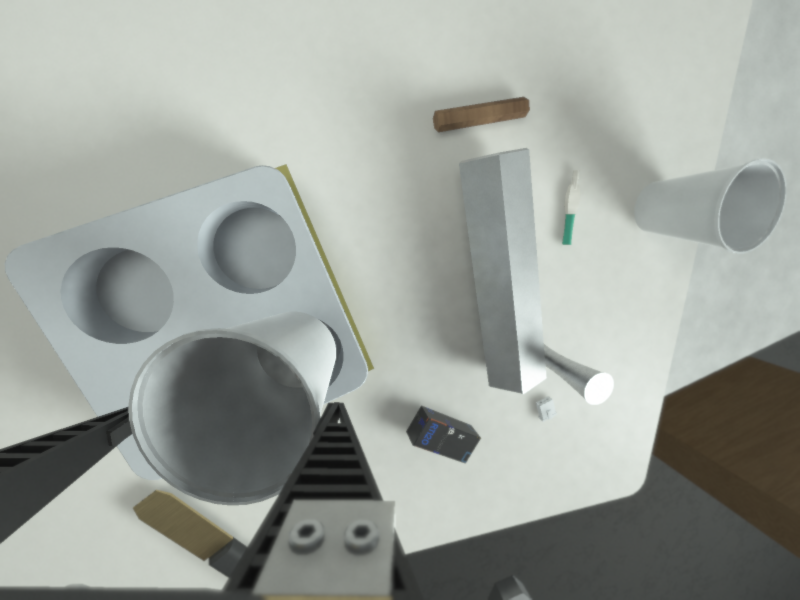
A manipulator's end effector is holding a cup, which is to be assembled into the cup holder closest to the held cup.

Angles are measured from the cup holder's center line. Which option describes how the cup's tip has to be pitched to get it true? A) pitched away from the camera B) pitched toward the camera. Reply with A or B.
A
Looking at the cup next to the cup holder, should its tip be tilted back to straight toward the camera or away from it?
Its tip should be tilted back away from the camera.
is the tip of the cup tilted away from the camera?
no
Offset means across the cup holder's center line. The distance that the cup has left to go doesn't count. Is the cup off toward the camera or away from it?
toward
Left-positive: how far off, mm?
2.8 mm
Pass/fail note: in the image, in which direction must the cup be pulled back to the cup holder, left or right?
Right
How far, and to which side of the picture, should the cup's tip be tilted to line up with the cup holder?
13° to the left
